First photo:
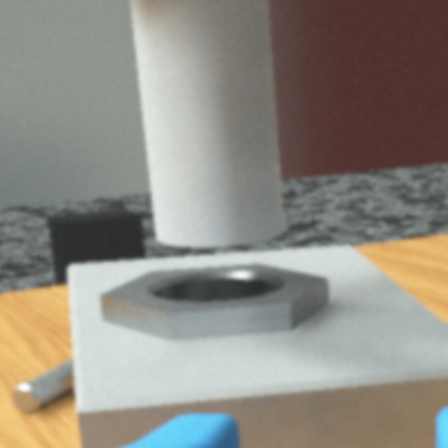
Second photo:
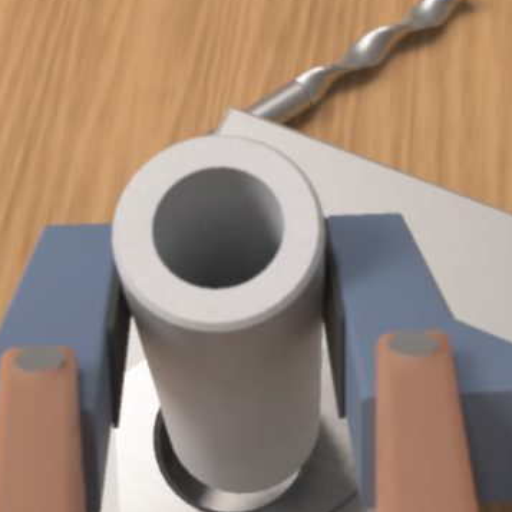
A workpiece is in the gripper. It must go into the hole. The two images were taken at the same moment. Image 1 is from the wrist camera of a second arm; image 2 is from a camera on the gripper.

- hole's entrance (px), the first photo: [216, 286]
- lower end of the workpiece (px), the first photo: [220, 233]
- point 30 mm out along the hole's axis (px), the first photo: [202, 109]
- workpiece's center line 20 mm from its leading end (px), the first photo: [210, 114]
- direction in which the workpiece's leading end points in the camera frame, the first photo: [0.03, 0.92, 0.40]
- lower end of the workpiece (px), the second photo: [244, 415]
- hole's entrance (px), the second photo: [233, 433]
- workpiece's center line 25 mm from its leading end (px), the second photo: [236, 359]
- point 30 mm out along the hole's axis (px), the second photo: [228, 367]
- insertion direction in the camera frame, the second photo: [-0.02, 0.54, 0.84]
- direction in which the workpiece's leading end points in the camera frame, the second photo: [0.00, 0.53, 0.85]
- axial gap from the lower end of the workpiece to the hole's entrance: 0.90 cm
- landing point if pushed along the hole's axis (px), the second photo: [245, 433]
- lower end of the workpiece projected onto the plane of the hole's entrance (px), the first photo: [224, 284]
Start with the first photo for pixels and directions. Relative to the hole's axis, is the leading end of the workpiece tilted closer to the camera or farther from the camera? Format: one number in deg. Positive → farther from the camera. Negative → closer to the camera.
+1
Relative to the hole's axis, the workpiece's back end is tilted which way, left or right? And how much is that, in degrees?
1° left
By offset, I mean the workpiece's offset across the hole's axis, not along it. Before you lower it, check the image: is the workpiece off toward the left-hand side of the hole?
No
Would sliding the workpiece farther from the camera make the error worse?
Yes
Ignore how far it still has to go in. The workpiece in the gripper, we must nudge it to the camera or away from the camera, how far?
To the camera, 0.9 mm.
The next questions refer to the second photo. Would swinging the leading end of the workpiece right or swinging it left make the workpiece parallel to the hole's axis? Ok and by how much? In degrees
1° left
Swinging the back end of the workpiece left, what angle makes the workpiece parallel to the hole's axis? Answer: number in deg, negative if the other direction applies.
-1
